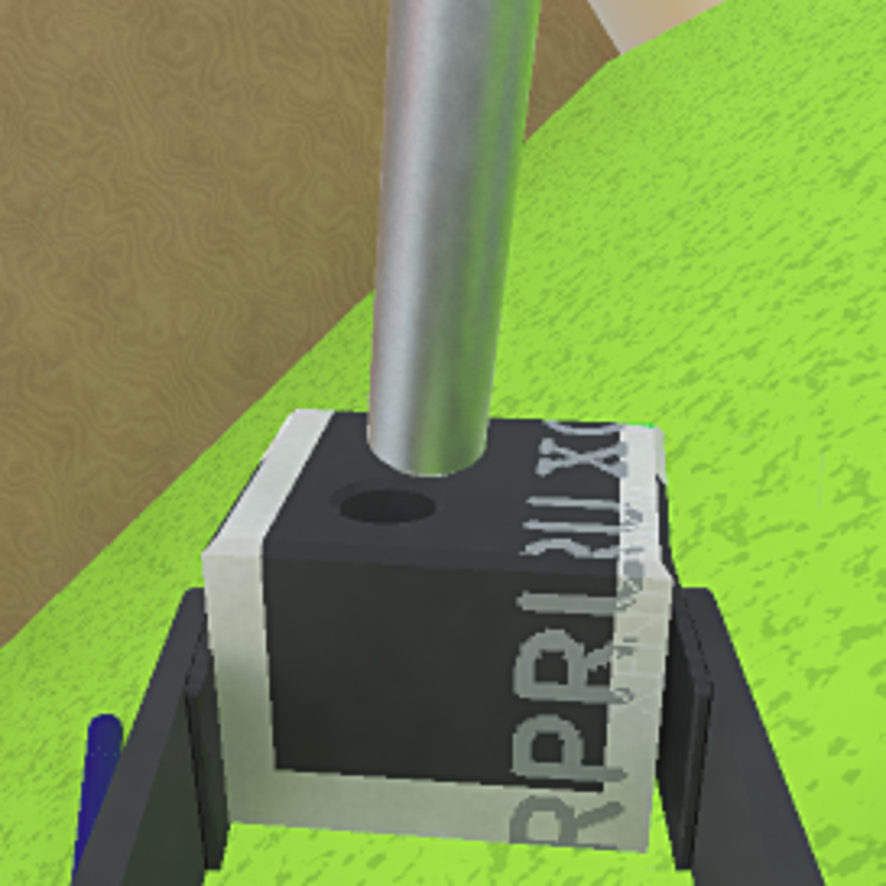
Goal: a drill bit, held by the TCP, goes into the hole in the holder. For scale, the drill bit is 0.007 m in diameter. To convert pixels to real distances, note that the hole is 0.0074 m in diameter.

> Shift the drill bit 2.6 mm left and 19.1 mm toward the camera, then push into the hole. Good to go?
Not yet. That move goes the wrong way. Swing the drill bit's tail end 4° left and 15° away from the camera, pivoting on its leading end. Move the drill bit 2.6 mm left and 19.1 mm away from the camera. Then slide it straight in.
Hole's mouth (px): (387, 500)
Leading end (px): (425, 448)
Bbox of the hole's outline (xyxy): [338, 481, 436, 520]
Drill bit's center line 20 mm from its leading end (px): (454, 120)
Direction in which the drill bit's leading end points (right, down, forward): [-0.08, 0.72, 0.69]
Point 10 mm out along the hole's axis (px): (385, 372)
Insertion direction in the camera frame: [0.00, 0.88, 0.48]
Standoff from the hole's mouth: 11.5 mm
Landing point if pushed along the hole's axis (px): (426, 618)
